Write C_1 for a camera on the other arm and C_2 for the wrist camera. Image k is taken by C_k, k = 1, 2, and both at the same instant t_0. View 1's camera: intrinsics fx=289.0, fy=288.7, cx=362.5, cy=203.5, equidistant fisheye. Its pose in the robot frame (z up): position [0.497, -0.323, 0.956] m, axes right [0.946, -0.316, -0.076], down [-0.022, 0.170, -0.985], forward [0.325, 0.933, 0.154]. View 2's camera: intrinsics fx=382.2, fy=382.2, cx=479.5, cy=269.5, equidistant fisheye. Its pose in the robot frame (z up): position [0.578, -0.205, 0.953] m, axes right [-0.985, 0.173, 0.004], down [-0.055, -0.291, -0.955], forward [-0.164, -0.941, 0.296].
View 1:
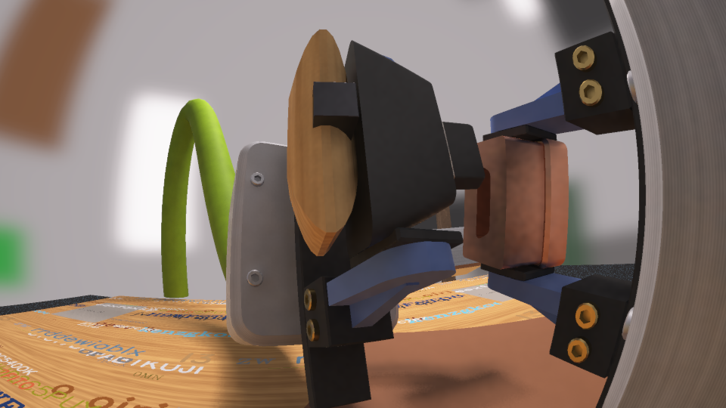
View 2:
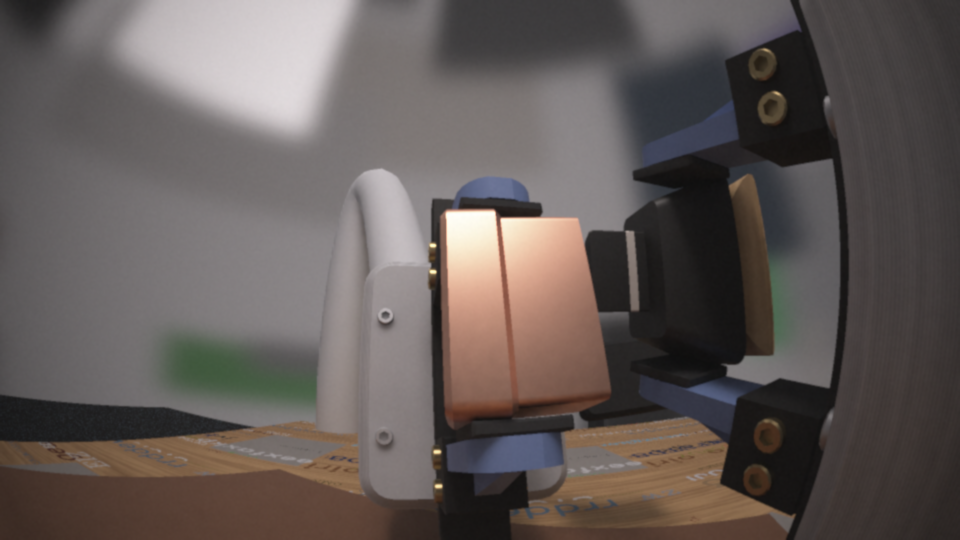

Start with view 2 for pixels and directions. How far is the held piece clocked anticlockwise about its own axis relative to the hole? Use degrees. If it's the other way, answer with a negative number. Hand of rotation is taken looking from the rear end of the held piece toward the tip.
17.5
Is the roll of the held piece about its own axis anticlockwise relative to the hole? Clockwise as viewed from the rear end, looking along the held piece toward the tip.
yes
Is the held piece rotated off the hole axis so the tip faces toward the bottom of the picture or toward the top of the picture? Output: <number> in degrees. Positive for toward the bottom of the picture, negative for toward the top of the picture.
-2.3
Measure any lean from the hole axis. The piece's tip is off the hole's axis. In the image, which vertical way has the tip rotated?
Up
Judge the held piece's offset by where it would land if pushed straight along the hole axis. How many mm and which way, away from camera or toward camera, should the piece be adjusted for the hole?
8.9 mm toward the camera.
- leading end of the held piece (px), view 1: x=475, y=153
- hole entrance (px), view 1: x=483, y=202
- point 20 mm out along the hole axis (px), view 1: x=413, y=200
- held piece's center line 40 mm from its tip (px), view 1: x=301, y=149
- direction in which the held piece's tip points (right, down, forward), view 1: [0.98, -0.03, 0.21]
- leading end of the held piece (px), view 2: x=588, y=271
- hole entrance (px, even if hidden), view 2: x=578, y=318
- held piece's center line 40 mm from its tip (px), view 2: x=735, y=273
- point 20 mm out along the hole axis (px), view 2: x=671, y=311
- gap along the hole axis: 5.8 mm
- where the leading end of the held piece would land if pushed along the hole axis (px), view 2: x=562, y=272
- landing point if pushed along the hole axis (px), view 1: x=493, y=155
